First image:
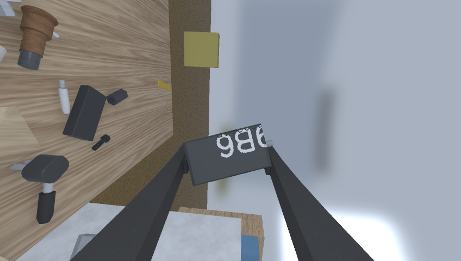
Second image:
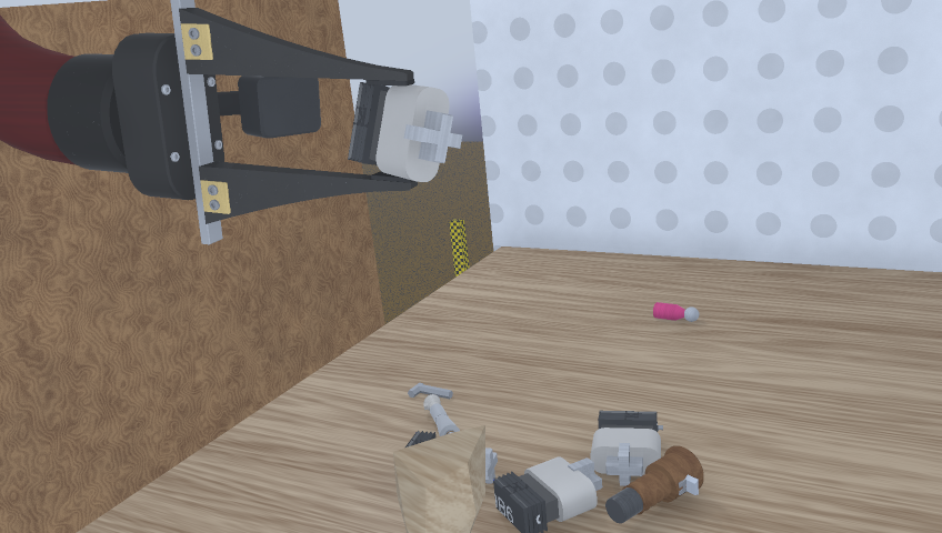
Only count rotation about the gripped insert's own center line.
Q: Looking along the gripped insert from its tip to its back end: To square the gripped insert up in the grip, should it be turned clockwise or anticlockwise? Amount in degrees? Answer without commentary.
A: 15° anticlockwise
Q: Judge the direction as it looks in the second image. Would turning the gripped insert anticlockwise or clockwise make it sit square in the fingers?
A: Anticlockwise
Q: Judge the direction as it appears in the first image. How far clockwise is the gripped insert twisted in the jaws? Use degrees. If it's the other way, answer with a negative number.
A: -15
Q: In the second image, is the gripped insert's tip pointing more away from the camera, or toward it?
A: Toward
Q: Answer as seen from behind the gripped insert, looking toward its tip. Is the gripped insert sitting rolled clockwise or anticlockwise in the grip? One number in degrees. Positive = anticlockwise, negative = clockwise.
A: 15
